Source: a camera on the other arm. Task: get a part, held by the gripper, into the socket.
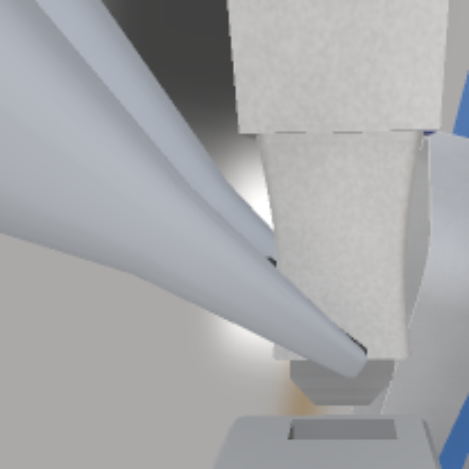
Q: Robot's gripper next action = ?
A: It's lined up and straight, so guide it straight in.
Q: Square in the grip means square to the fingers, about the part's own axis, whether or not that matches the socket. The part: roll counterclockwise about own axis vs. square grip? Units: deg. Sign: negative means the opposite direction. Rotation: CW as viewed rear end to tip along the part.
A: 0
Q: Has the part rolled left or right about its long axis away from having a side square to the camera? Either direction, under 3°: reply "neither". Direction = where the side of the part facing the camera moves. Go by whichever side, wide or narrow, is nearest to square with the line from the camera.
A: neither
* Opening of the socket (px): [342, 429]
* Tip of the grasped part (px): [342, 401]
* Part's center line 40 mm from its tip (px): [339, 122]
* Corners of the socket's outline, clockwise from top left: [292, 419], [393, 418], [397, 439], [287, 440]
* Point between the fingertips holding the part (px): [359, 352]
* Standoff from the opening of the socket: 5.2 mm
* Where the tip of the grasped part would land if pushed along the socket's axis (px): [342, 429]
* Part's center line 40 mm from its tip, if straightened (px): [339, 122]
